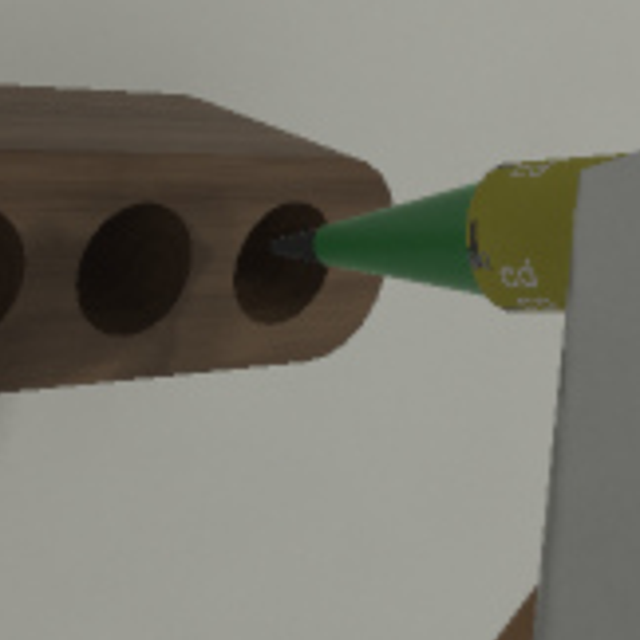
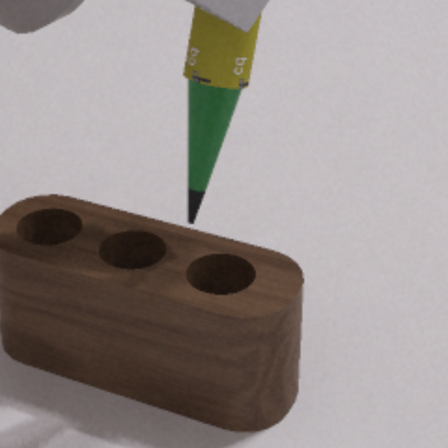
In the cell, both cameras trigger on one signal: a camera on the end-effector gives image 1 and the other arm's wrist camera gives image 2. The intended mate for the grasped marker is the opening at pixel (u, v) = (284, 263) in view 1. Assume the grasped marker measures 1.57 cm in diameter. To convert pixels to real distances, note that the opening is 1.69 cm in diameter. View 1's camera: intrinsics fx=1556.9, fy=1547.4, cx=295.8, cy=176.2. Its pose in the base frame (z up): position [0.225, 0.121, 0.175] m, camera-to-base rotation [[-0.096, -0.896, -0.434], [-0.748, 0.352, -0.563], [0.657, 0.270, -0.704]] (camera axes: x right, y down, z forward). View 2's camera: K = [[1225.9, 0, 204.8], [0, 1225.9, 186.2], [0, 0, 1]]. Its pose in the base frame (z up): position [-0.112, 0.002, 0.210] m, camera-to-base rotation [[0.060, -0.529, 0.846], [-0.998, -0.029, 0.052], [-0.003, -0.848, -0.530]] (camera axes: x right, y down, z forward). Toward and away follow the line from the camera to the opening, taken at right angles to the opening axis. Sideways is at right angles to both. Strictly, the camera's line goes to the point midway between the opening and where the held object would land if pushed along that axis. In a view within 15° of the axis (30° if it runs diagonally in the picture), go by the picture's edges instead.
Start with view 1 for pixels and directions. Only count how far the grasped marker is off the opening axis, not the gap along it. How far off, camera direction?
11.7 mm too close to the camera.
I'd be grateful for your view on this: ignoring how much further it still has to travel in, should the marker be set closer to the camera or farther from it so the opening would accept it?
farther
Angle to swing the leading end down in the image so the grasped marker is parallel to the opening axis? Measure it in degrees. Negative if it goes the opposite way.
-19
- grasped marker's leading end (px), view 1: [274, 247]
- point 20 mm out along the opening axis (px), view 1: [392, 314]
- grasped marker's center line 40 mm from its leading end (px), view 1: [547, 236]
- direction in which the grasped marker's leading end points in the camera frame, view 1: [-0.71, 0.06, 0.70]
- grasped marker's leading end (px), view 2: [190, 222]
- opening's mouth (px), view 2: [220, 273]
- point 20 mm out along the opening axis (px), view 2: [221, 204]
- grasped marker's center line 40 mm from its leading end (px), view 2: [218, 62]
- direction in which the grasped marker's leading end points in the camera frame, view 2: [-0.17, 0.95, 0.26]
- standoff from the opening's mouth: 8.6 mm
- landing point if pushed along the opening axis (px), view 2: [191, 251]
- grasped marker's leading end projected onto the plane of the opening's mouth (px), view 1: [230, 226]
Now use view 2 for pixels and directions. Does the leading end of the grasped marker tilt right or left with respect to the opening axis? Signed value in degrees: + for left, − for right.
10
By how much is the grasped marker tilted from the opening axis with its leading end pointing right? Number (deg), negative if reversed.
-10
